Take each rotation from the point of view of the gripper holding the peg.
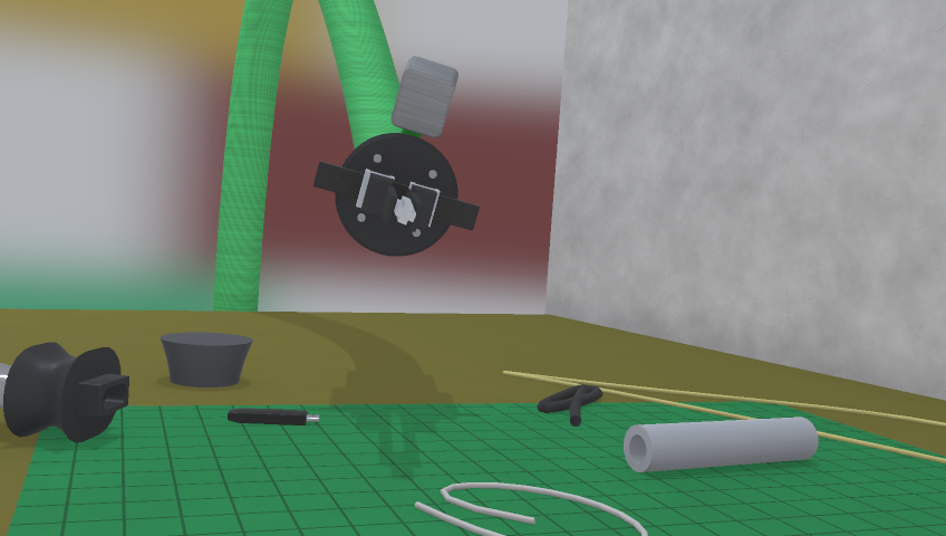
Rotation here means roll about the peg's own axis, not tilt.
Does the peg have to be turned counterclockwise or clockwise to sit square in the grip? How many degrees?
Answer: 8 degrees clockwise

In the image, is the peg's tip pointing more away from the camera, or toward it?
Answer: toward
